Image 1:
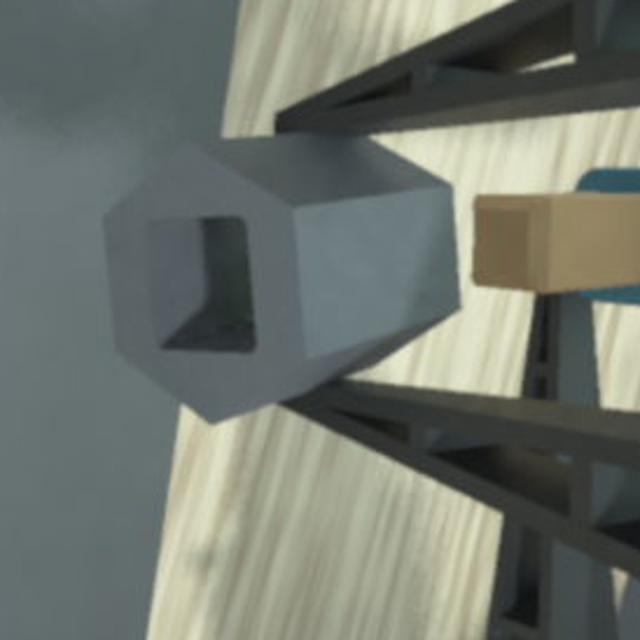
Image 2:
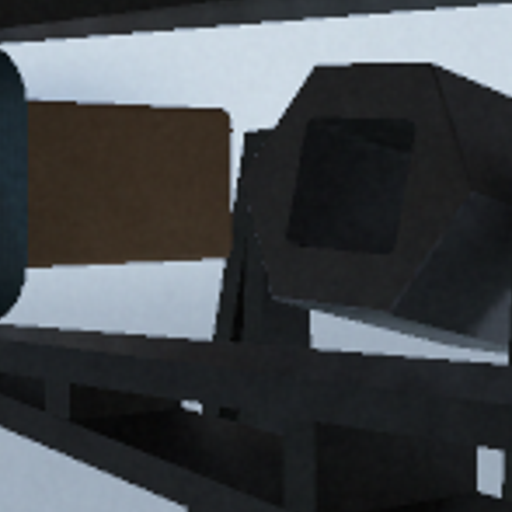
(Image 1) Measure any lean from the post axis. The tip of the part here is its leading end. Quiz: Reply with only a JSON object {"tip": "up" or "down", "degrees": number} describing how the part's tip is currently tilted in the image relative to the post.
{"tip": "up", "degrees": 5}
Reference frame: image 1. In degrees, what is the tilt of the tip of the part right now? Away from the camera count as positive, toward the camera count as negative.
+12°
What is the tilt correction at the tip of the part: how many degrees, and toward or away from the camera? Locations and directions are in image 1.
12° toward the camera
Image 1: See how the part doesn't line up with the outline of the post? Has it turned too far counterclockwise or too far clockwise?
counterclockwise
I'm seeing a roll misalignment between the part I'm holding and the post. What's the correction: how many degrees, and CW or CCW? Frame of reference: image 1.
3° CW
